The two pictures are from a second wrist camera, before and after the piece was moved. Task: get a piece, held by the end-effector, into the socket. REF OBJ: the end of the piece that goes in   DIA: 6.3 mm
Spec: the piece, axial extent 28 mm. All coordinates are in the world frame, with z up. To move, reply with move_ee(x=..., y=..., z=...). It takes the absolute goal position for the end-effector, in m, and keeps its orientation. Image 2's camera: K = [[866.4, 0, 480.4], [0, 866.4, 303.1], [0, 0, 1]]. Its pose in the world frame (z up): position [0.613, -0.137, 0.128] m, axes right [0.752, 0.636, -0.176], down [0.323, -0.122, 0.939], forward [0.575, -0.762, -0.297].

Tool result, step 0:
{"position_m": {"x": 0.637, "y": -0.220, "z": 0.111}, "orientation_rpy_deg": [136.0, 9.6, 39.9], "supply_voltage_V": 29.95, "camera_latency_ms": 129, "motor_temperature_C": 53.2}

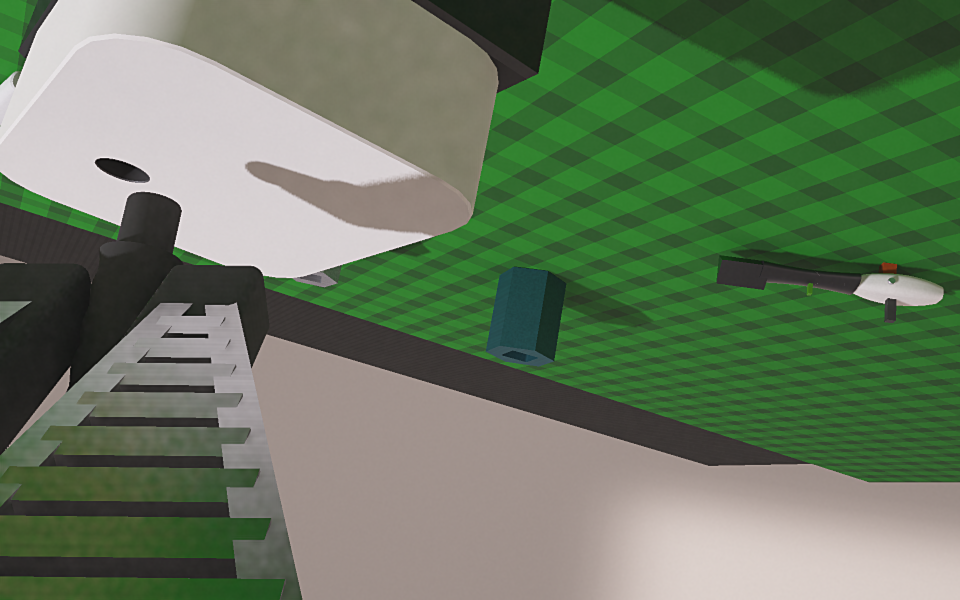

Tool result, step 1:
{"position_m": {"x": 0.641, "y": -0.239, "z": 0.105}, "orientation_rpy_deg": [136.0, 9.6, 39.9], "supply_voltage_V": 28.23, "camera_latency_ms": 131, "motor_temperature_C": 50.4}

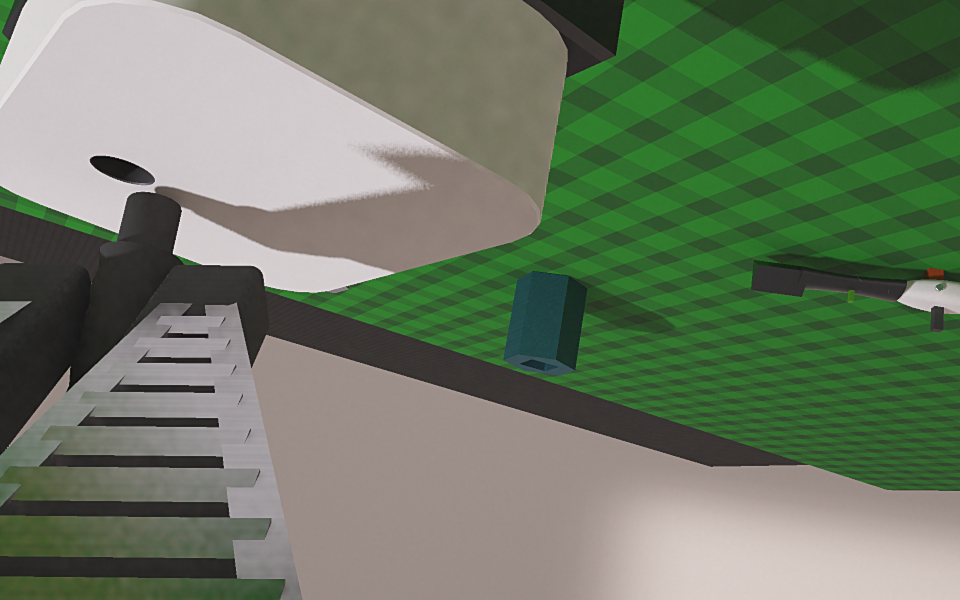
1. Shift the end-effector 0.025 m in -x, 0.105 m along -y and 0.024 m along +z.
move_ee(x=0.616, y=-0.344, z=0.129)
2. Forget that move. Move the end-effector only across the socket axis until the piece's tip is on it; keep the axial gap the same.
move_ee(x=0.636, y=-0.237, z=0.105)
